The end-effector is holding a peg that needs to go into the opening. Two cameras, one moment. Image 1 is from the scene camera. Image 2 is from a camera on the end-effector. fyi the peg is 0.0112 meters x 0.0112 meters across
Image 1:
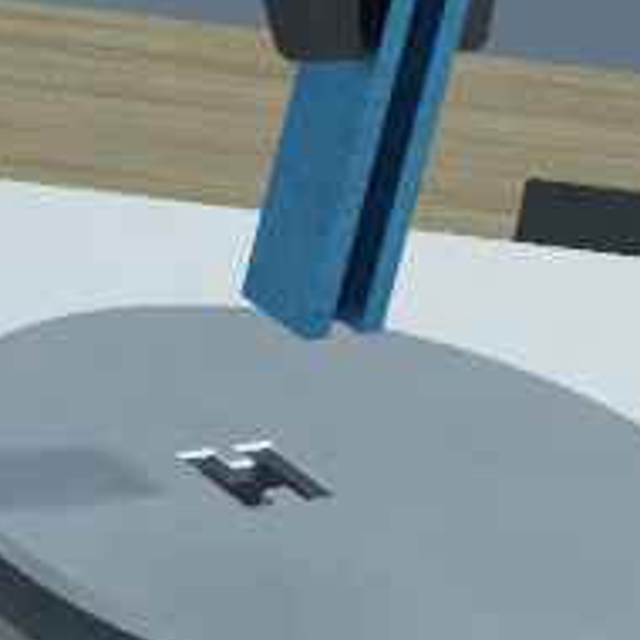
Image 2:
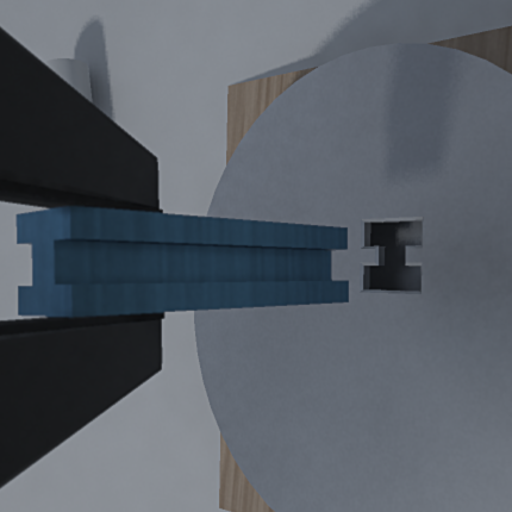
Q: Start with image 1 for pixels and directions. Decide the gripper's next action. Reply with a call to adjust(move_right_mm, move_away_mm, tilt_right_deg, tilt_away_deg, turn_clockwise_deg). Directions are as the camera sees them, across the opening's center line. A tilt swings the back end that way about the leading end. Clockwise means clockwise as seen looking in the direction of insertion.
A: adjust(-1.8, -1.7, -2, 0, 2)
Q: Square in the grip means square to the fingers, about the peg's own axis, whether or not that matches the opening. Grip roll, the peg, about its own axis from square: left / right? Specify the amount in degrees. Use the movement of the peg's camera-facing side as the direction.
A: 0 degrees
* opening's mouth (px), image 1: (259, 474)
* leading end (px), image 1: (311, 313)
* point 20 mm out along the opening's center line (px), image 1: (295, 307)
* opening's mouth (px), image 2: (390, 255)
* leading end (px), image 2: (320, 266)
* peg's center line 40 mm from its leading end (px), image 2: (75, 263)
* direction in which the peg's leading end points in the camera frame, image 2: [0.61, -0.01, 0.79]
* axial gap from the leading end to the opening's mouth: 19 mm
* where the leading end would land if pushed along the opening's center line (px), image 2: (390, 269)
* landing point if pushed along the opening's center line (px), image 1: (276, 471)
